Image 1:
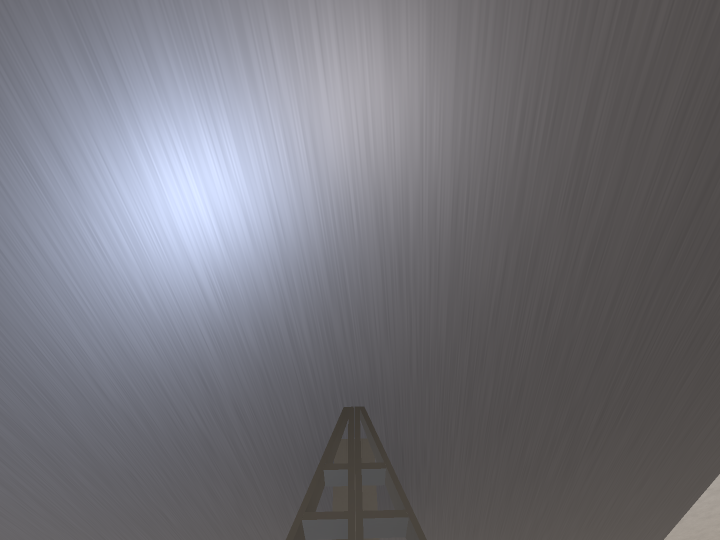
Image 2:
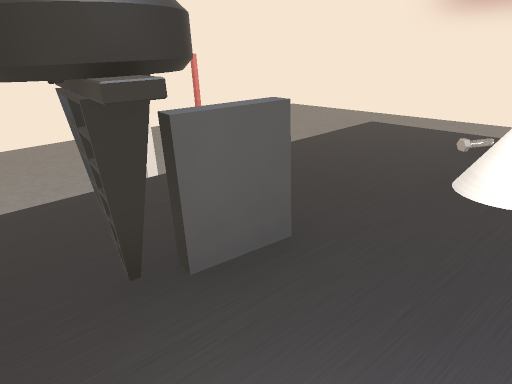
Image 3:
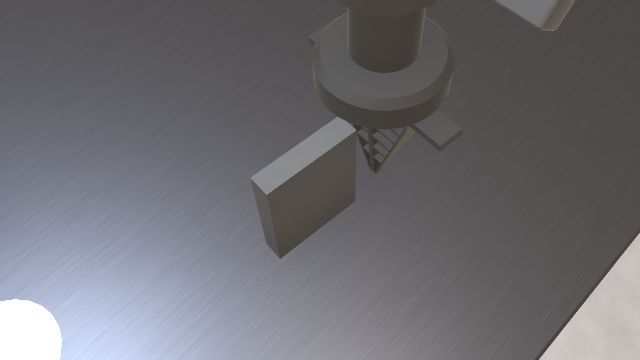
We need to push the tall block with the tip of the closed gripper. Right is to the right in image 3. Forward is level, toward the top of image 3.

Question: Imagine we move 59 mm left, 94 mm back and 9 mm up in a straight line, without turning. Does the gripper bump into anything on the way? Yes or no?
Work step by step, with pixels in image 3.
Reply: Path of the gripper's tip: [375, 168] to [287, 289]
Height above the table: 6 mm to 15 mm
After 18 mm, a finger hits the tall block at [353, 128].
Answer: Yes
